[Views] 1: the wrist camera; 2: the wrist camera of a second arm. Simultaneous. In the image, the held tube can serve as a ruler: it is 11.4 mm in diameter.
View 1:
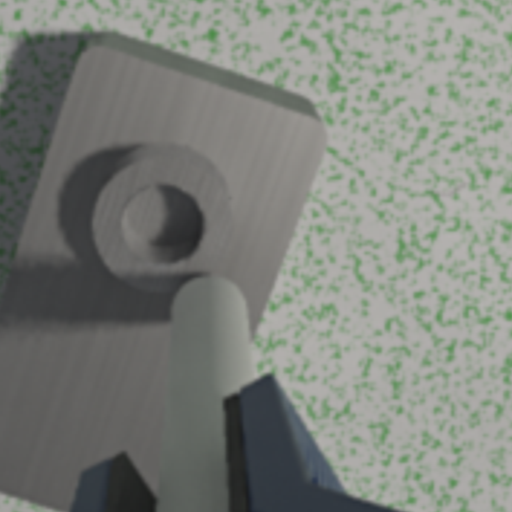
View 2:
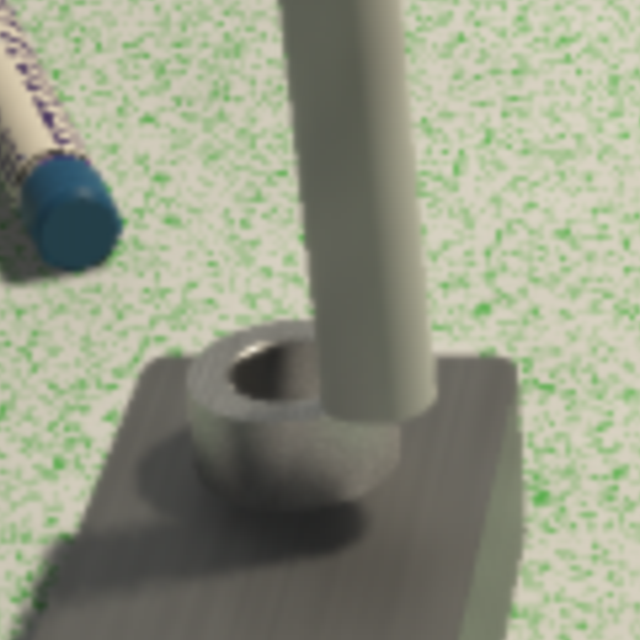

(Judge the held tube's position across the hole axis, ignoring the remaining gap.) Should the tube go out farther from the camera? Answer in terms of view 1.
No
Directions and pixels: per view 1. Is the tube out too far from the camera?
Yes
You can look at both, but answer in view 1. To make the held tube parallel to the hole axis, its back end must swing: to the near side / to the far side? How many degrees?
Far side, 3°
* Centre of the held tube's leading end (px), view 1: (209, 311)
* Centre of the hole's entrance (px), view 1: (162, 226)
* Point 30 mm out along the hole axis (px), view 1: (157, 289)
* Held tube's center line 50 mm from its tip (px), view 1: (211, 433)
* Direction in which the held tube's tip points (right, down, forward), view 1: [0.00, -0.18, 0.98]
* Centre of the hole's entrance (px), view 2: (289, 369)
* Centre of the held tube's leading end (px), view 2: (379, 398)
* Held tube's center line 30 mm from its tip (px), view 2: (351, 113)
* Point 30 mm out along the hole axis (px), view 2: (262, 100)
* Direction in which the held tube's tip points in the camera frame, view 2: [0.11, 0.85, 0.52]
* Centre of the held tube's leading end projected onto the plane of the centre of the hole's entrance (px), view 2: (380, 419)
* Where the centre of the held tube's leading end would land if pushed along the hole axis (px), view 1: (209, 306)
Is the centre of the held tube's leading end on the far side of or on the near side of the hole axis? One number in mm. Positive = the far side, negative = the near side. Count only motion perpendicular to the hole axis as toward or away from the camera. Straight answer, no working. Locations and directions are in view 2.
-11.8
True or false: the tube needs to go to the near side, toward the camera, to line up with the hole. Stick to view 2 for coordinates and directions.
False
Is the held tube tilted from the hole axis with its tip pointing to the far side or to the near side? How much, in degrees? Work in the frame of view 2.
Near side, 3°
